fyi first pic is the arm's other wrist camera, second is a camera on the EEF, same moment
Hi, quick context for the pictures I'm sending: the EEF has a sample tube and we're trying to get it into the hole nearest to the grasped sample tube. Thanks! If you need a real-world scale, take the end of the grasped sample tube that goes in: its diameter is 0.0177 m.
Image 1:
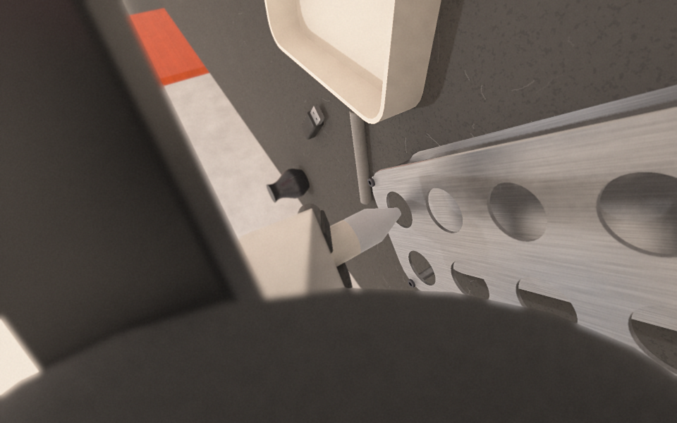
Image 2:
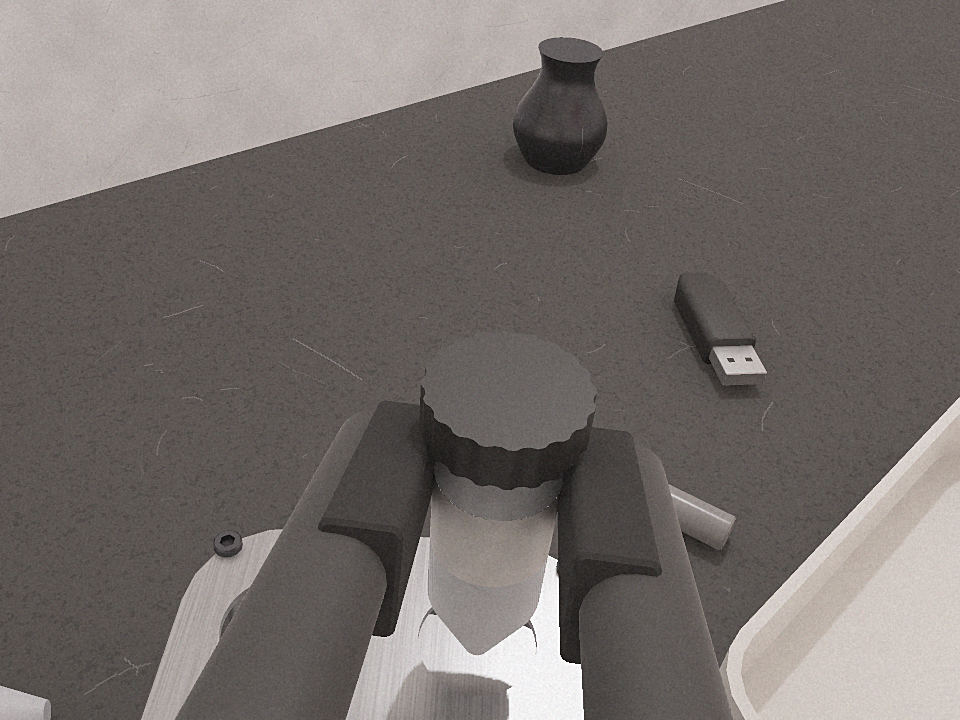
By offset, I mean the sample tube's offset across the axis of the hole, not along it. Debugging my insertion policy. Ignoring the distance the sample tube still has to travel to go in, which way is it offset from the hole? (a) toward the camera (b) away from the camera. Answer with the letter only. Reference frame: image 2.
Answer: a
